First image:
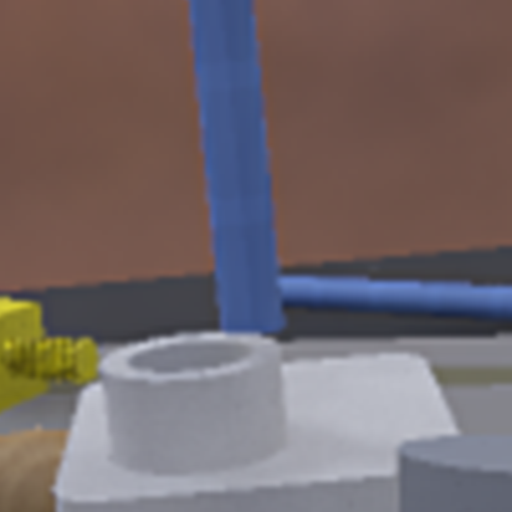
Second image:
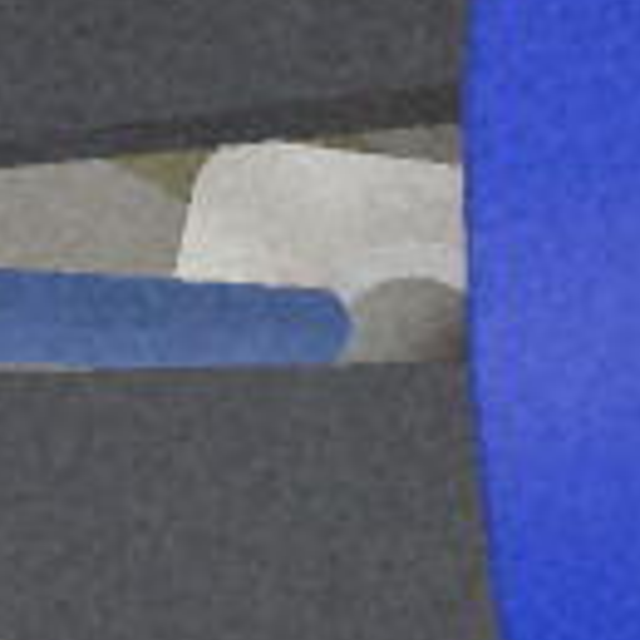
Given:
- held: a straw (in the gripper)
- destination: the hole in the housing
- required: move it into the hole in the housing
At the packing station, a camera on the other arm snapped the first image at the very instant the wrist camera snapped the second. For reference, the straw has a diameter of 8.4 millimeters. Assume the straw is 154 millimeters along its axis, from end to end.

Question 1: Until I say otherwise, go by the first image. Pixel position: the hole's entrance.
(190, 355)
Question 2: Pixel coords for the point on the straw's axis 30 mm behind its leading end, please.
(231, 107)
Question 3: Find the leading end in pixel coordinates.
(252, 328)
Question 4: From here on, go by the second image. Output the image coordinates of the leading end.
(310, 328)
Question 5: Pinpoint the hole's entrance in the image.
(406, 364)
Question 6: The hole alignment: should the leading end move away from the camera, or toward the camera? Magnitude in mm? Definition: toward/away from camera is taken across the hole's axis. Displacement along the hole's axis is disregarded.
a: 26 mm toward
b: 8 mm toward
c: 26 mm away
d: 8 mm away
b
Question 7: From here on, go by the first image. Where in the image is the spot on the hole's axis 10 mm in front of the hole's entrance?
(182, 284)
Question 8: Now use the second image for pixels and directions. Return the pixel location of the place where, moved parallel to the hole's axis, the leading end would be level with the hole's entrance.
(328, 329)
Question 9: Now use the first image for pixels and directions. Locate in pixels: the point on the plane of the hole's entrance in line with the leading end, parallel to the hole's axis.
(254, 353)
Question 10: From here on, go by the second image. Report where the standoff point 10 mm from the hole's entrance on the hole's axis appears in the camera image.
(355, 363)
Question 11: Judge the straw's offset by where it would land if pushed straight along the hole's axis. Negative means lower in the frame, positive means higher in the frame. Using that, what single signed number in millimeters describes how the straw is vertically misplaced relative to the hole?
+3 mm
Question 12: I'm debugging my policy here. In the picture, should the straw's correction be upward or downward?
Downward
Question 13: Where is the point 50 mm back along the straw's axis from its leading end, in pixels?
(12, 316)
